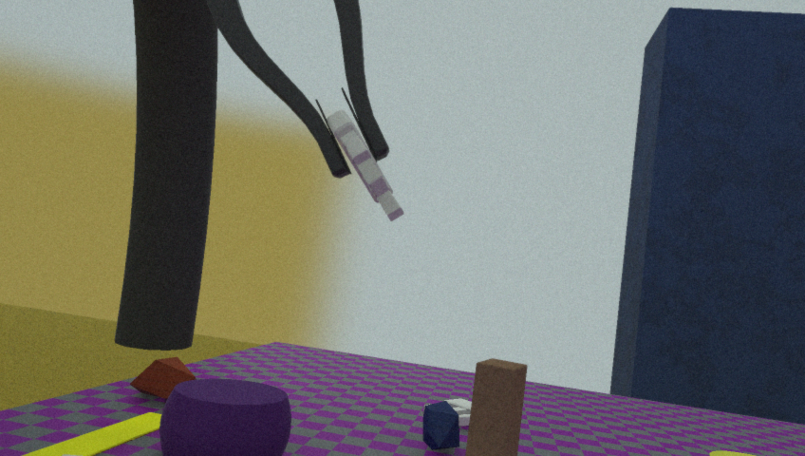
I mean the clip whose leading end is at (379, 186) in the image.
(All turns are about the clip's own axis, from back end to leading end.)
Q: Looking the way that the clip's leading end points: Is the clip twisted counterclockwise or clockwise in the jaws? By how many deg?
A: Clockwise, 6 degrees
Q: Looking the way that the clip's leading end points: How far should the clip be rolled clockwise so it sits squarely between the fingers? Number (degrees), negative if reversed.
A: -6
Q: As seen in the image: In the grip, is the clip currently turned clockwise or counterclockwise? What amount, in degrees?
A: Counterclockwise, 6 degrees
